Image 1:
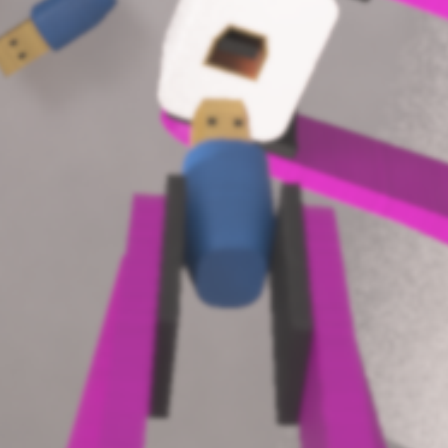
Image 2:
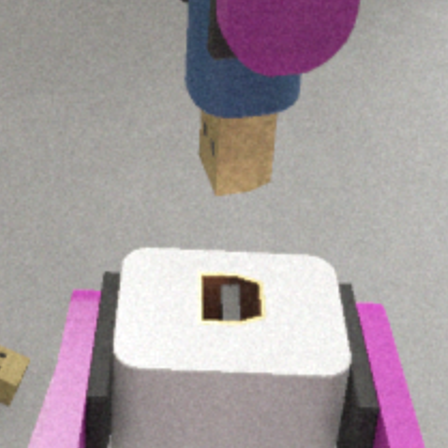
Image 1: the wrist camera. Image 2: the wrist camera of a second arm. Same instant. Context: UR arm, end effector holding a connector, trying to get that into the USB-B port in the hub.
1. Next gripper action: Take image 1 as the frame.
Tilt the connector's rear end 2° left and 2° towards the camera, pivoting on its tip. Turn it 15° clockwise, as seen from its rear end. Move the connector 2.8 mm right. Then guide it straight in.
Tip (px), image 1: (220, 117)
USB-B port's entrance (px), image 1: (238, 51)
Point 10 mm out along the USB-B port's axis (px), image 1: (239, 88)
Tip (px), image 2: (235, 172)
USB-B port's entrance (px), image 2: (231, 298)
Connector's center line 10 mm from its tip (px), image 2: (240, 104)
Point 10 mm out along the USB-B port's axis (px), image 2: (237, 235)
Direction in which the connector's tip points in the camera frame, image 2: [-0.05, 0.89, 0.45]
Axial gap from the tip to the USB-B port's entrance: 17.3 mm
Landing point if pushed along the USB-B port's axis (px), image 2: (224, 283)
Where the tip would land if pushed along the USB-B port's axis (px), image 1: (220, 50)
